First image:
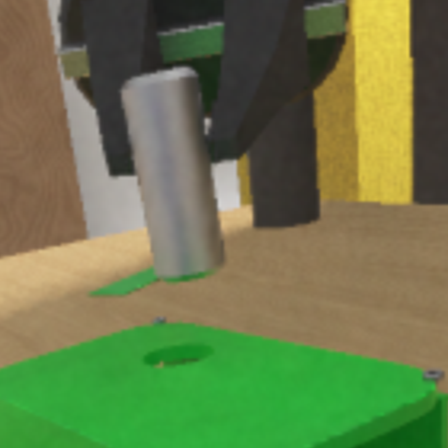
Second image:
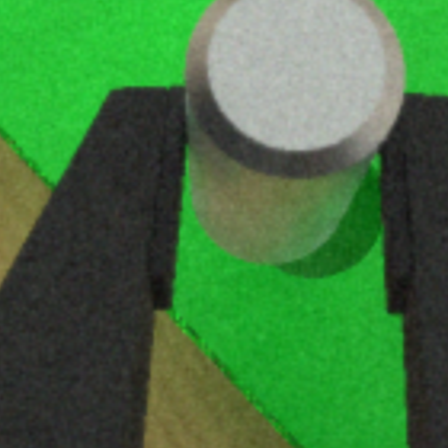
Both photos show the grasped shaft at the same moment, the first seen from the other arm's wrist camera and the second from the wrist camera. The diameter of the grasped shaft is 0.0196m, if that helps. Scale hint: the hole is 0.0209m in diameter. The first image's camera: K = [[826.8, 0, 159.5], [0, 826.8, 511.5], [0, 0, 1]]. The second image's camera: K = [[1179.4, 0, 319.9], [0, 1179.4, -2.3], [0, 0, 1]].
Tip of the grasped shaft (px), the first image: (192, 275)
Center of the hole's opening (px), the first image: (178, 354)
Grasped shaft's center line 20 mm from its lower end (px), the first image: (178, 198)
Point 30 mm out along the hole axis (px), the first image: (163, 245)
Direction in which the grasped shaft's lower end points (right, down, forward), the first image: [0.19, 0.88, 0.43]
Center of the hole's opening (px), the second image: (313, 204)
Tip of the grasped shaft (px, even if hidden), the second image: (268, 188)
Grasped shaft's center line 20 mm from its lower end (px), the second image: (277, 148)
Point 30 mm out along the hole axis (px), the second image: (321, 152)
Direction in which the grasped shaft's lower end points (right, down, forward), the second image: [-0.09, 0.37, 0.93]
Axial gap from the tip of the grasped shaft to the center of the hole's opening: 21.1 mm
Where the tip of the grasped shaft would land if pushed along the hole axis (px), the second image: (268, 220)
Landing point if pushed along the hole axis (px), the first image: (201, 350)

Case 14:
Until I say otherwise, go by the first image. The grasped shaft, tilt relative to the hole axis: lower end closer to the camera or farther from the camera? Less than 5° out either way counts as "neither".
neither

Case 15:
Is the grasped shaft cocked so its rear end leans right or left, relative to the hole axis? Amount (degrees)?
3° left

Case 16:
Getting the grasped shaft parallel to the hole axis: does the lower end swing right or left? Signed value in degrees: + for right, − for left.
-3

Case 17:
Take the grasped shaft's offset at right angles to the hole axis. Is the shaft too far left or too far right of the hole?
right

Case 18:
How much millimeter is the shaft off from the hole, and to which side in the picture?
6.7 mm to the right

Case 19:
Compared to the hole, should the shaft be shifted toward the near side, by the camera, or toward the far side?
Toward the near side, 1.2 mm.

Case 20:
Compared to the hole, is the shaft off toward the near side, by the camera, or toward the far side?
Toward the far side, 1.2 mm.
